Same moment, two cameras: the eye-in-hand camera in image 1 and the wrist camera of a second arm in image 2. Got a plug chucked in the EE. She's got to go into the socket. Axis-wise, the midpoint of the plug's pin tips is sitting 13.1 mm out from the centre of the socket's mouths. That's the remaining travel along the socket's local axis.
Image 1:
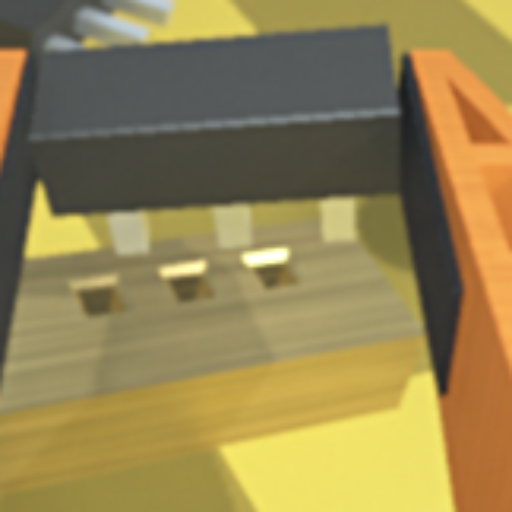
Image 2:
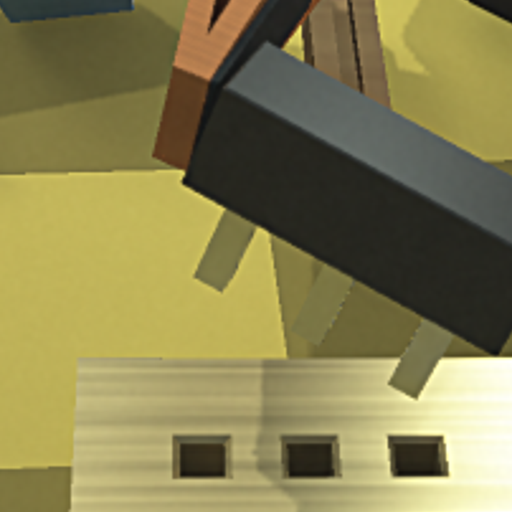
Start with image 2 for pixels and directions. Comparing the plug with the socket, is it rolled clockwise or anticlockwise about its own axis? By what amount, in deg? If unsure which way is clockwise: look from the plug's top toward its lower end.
clockwise, 23°

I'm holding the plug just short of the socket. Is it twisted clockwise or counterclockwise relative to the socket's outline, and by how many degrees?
Clockwise, 23 degrees.

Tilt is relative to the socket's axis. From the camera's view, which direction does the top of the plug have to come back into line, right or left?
Left

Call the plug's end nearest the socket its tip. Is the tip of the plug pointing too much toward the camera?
Yes

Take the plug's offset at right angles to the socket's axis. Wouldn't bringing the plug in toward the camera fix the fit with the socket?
Yes

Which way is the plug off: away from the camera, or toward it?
away

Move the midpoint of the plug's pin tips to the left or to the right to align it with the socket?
right

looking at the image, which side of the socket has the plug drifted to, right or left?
left
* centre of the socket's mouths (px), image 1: (191, 282)
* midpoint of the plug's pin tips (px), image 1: (235, 234)
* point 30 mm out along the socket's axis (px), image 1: (235, 81)
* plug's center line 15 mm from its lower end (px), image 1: (221, 147)
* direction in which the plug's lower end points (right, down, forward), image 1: [0.11, 0.68, 0.73]
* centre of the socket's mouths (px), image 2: (310, 456)
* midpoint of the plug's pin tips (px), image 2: (309, 330)
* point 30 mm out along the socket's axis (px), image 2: (327, 255)
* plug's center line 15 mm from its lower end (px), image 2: (364, 225)
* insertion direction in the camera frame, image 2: [-0.06, 0.72, 0.69]
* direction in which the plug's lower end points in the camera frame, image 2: [-0.39, 0.74, 0.56]
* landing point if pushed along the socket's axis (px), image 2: (303, 413)
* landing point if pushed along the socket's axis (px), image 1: (215, 317)
